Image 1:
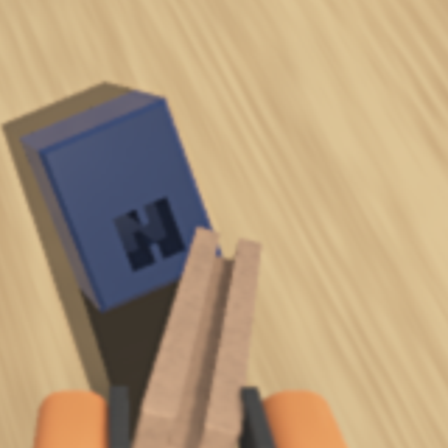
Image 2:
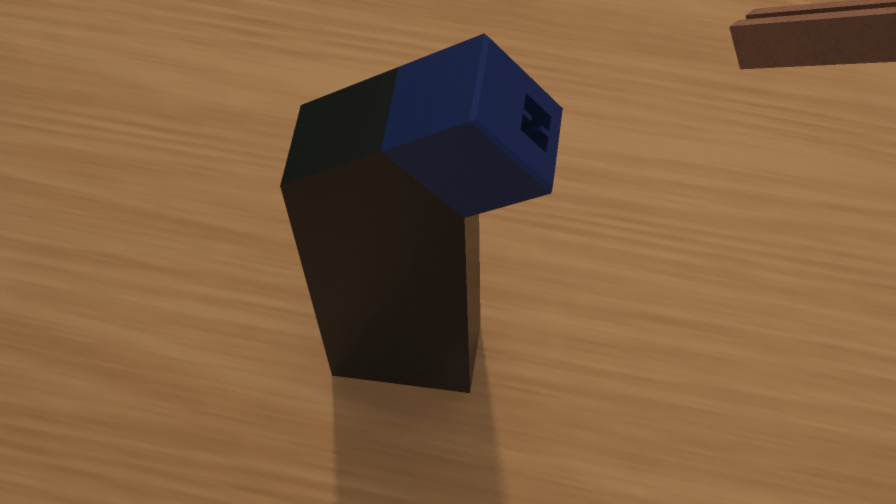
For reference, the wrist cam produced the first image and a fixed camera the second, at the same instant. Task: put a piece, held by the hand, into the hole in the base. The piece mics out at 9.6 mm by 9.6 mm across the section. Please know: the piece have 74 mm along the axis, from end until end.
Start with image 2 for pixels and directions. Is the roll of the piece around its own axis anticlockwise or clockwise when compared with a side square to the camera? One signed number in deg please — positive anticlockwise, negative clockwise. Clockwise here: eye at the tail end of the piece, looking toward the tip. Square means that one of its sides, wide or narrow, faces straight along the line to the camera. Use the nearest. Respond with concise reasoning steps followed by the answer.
Across its tip, its midline runs from (740, 17) to (751, 60)
Square to the camera, that would run from (745, 15) to (746, 62)
So it's rolled about 20° anticlockwise
Final answer: 20

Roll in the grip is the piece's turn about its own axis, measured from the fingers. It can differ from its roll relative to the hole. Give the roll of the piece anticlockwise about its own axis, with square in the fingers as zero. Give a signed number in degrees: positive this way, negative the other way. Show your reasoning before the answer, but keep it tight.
Across its tip, its midline runs from (740, 17) to (751, 60)
Square in the fingers, that would run from (738, 19) to (753, 57)
So it's rolled about 12° clockwise
Final answer: -12

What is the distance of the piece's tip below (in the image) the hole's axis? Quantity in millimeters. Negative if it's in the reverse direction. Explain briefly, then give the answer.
Tip at (746, 39), hole at (536, 123)
Gap along the axis ≈ 57.2 mm
Pushed straight in, it lands at (525, 112)
Its miss has a component of 13.2 px toward the top of the picture
Scale that way ≈ 4.19 px/mm
Offset = 13.2 / 4.19 = 3.2 mm
Final answer: -3.2

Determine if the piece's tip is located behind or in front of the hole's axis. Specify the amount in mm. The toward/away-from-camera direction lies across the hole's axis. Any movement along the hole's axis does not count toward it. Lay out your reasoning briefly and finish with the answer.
Image 2: tip at (746, 39), hole at (536, 123)
Image 1: tip at (221, 266), hole at (149, 234)
Let g be the gap along the axis, d the offset away from image 2's camera, and s the offset downward in image 2
s ≈ -3.1 mm
In image 2 it looks 47.2 mm out along the axis: 0.86 g + 0.52 d = 47.2
In image 1 it looks 11.2 mm out along the axis: 0.26 g + 0.95 d + 0.18 s = 11.2
Solving: g = 56.8 mm, d = -3.2 mm
Final answer: In front, 3.2 mm

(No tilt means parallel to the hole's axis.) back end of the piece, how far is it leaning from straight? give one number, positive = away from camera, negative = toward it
-14°

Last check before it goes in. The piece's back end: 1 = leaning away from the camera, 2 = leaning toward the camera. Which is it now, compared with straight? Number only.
2

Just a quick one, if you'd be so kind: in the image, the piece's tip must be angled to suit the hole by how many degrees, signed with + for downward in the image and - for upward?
+12°

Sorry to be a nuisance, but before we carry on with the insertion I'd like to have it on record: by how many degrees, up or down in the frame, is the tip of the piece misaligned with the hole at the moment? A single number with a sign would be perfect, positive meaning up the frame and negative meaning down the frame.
+12°

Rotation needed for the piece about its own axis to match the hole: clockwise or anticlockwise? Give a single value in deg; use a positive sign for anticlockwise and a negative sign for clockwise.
33

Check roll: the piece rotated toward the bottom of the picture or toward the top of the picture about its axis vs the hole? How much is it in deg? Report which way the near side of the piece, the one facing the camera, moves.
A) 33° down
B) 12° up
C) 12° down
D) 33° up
D

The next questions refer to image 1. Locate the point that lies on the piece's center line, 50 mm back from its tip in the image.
(197, 382)

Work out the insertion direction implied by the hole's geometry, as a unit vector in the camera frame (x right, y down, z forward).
[-0.19, -0.26, 0.95]

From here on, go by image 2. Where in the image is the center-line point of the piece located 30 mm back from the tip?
(878, 29)

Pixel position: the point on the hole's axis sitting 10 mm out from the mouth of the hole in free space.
(571, 111)

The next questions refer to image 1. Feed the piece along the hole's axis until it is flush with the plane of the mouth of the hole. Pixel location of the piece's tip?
(141, 212)

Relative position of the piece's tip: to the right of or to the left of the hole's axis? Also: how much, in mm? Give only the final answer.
Left, 1.6 mm

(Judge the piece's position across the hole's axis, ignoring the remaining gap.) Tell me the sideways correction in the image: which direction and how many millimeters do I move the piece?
Right, 1.6 mm

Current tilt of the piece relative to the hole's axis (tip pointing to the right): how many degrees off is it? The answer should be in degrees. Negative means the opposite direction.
18
